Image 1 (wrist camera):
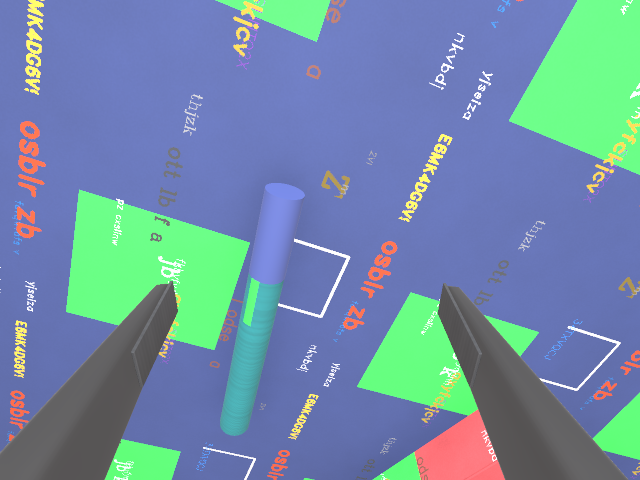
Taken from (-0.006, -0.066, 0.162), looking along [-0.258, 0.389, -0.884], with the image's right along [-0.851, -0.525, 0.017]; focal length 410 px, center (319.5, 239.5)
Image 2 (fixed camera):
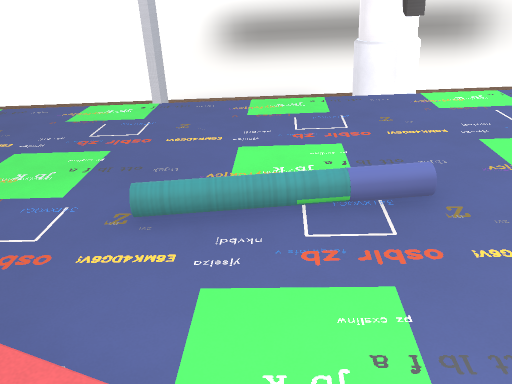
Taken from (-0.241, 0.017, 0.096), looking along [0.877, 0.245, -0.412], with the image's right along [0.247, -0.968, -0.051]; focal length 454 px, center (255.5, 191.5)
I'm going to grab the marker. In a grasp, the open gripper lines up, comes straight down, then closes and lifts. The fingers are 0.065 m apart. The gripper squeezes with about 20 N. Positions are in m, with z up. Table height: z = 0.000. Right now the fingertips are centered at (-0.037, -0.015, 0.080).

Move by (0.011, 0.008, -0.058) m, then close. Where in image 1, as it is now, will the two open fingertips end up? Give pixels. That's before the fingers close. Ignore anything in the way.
(186, 206) and (360, 208)

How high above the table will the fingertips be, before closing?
0.021 m

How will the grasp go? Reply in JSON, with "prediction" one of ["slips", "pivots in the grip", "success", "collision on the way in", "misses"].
{"prediction": "misses"}
